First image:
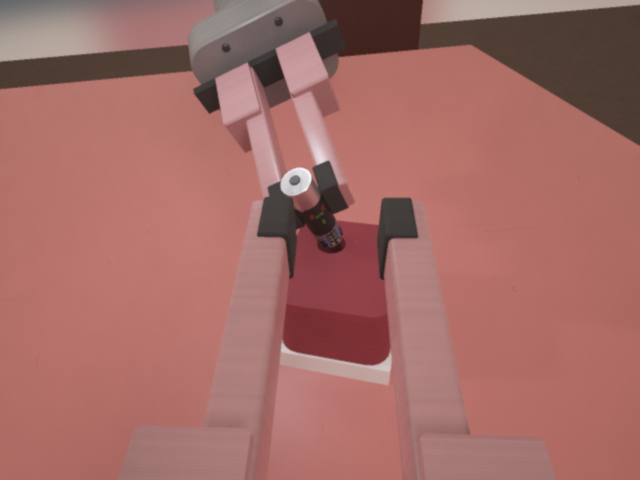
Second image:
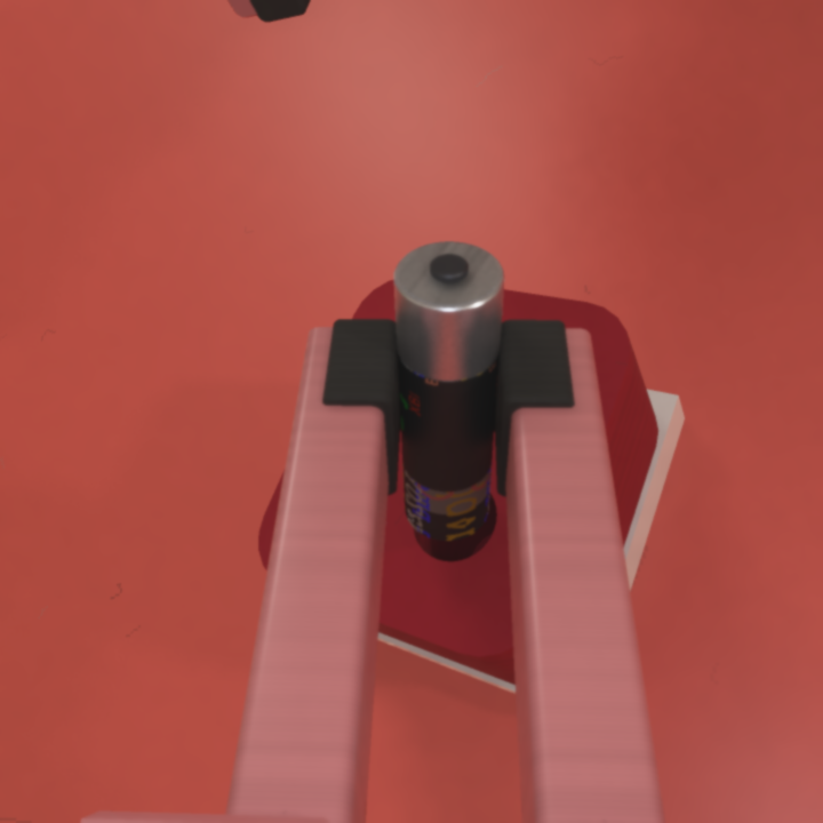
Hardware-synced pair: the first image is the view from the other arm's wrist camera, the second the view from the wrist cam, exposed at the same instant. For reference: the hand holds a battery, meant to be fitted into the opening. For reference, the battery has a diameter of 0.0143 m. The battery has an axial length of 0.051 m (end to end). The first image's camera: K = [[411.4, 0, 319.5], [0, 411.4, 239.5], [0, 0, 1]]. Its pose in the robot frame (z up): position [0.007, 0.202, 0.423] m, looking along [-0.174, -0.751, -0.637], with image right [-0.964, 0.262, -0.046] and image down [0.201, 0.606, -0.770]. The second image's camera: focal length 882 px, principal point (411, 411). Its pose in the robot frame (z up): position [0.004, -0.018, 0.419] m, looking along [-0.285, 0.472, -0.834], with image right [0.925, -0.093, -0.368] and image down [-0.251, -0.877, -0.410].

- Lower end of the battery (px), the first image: (330, 235)
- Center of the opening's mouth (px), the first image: (331, 243)
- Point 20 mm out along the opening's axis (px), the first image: (330, 213)
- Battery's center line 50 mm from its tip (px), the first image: (295, 181)
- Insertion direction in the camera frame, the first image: [0.05, 0.77, 0.64]
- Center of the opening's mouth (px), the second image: (454, 518)
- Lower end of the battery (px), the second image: (446, 507)
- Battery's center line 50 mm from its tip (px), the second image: (449, 272)
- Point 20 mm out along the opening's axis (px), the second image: (412, 478)
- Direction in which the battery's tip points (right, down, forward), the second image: [0.02, 0.68, 0.73]
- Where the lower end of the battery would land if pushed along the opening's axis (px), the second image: (457, 517)
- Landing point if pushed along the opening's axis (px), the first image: (330, 244)

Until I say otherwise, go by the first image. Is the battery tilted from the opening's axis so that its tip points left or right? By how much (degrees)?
Right, 16°

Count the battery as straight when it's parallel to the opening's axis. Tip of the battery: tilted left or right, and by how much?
Right by 16°

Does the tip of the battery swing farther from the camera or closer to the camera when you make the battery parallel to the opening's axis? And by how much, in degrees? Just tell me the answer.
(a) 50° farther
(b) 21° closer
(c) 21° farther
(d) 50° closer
b

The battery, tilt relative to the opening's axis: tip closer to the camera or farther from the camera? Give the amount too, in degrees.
Farther, 21°

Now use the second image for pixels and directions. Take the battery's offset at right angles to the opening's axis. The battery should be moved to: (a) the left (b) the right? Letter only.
a

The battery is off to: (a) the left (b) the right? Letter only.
b
